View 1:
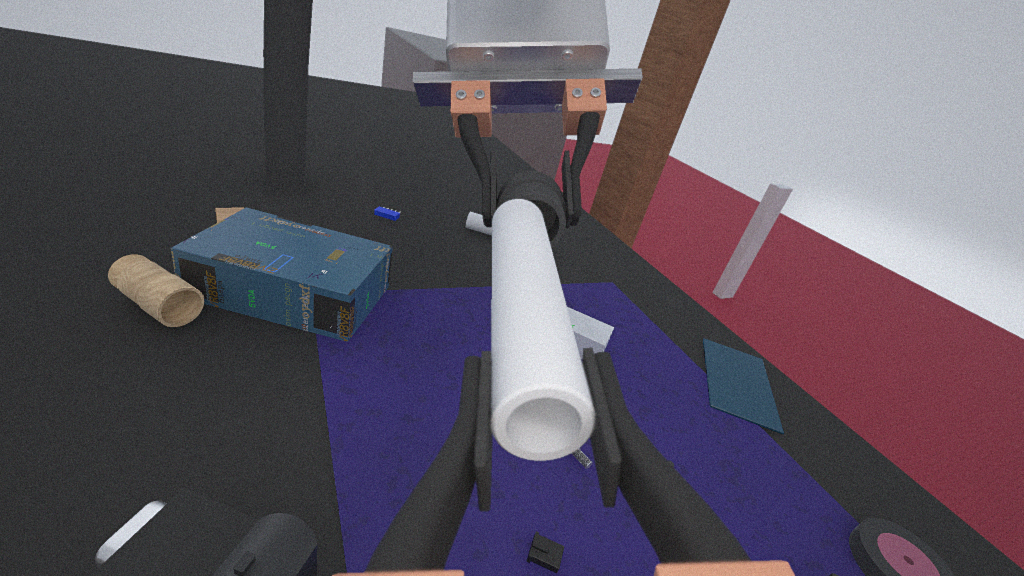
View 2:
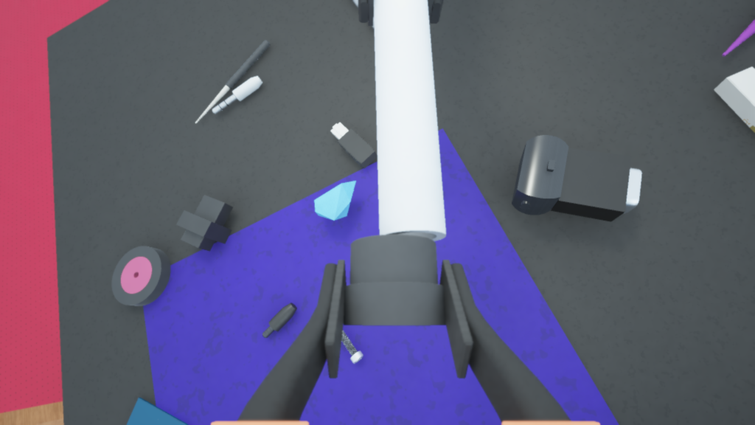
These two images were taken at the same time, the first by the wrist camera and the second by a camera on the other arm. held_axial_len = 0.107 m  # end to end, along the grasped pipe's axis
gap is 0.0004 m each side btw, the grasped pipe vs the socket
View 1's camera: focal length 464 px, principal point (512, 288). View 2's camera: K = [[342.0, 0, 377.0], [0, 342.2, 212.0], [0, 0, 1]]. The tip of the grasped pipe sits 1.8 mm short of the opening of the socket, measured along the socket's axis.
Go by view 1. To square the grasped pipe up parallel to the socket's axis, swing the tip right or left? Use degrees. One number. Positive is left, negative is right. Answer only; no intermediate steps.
-1.4

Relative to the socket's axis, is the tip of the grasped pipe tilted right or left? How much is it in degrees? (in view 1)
left, 1.4°

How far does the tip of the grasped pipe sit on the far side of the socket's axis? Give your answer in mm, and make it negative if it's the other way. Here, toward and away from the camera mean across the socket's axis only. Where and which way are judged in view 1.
-1.9

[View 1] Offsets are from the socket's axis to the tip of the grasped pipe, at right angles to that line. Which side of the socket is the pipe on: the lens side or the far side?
the lens side

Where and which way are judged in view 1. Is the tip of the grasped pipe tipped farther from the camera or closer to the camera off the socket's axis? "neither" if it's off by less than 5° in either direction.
neither

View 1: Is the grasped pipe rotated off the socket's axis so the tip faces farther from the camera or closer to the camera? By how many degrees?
farther, 1.5°

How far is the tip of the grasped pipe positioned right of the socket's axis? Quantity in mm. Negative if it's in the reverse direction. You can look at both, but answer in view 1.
-5.9

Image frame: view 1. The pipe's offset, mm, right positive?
-5.9 mm

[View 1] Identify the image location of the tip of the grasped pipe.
(517, 223)

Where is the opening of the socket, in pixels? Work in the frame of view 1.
(532, 225)

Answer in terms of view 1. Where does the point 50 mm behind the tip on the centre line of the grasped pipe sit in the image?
(525, 284)

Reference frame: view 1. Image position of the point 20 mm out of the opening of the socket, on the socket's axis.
(535, 246)

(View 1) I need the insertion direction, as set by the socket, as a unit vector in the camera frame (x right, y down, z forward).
[-0.01, -0.51, 0.86]

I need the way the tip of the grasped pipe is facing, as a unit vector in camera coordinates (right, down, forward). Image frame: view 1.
[-0.04, -0.49, 0.87]

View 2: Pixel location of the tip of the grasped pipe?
(412, 237)

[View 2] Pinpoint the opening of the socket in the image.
(393, 244)

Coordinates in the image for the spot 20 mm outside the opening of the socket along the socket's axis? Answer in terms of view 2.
(392, 184)

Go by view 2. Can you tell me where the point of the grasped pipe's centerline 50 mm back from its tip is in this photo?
(405, 97)

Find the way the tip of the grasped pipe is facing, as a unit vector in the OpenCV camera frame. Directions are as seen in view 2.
[0.02, 0.96, -0.28]

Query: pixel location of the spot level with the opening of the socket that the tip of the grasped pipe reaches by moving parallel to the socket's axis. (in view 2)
(412, 243)

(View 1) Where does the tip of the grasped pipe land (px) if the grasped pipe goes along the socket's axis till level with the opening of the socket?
(517, 222)

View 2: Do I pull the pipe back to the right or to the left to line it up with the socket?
left

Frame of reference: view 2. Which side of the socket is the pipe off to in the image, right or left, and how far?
Right, 6.1 mm
